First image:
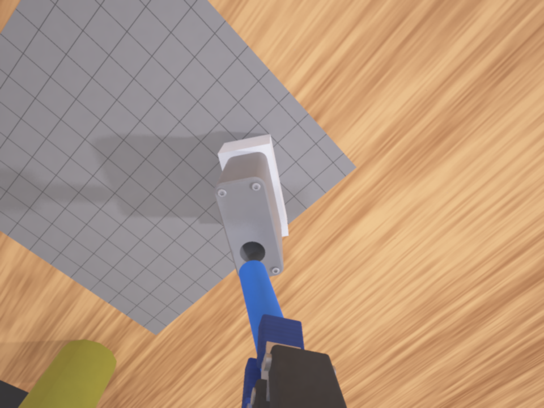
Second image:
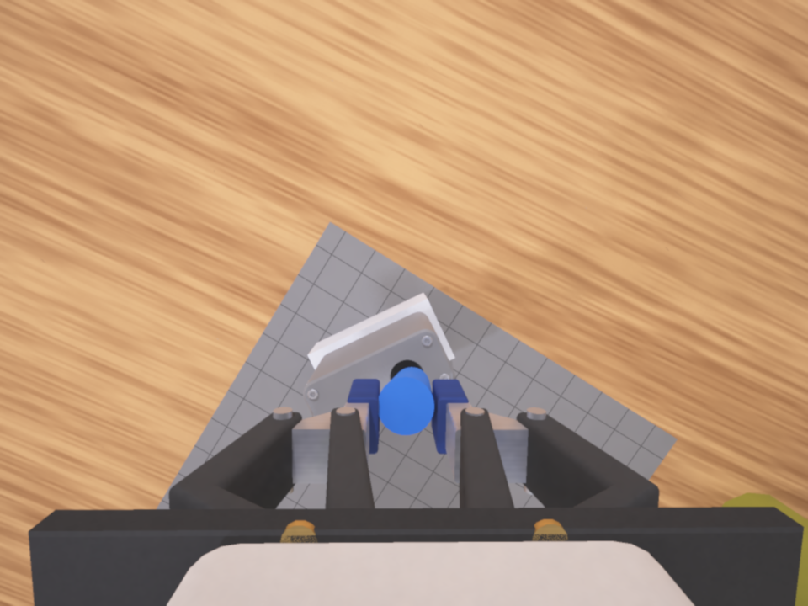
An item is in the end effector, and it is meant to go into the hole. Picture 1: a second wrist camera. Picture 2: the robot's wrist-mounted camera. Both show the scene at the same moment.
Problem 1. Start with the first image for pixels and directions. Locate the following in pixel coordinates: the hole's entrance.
(252, 252)
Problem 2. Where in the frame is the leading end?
(252, 272)
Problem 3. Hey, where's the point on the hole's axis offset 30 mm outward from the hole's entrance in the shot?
(249, 283)
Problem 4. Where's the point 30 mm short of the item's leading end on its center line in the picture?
(263, 307)
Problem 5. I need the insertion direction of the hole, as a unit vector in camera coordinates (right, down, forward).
[0.00, -0.39, 0.92]
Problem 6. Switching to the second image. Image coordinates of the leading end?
(411, 385)
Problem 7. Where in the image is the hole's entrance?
(407, 376)
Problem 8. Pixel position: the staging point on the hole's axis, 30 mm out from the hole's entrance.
(409, 397)
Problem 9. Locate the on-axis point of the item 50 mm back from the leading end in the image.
(408, 397)
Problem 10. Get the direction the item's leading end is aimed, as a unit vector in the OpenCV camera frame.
[0.04, 0.11, 0.99]
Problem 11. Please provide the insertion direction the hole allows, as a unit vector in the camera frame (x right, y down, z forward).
[-0.03, -0.11, 0.99]
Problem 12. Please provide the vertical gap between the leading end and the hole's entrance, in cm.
1.80 cm
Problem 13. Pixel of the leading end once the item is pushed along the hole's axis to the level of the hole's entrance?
(410, 374)
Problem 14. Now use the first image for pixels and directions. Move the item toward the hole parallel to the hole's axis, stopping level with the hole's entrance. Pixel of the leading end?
(254, 254)
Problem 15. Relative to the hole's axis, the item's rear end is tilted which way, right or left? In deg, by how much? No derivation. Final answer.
right, 13.3°
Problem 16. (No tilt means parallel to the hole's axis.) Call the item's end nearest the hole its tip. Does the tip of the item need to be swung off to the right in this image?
Yes.
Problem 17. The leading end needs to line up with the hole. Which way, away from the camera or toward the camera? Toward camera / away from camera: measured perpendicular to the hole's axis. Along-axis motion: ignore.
toward
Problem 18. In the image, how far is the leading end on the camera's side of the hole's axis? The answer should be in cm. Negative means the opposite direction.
-0.15
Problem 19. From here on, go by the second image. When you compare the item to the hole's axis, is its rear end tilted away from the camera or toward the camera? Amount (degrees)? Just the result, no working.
toward, 13.3°
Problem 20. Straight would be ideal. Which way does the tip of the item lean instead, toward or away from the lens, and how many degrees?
Away from the lens, 13.3°
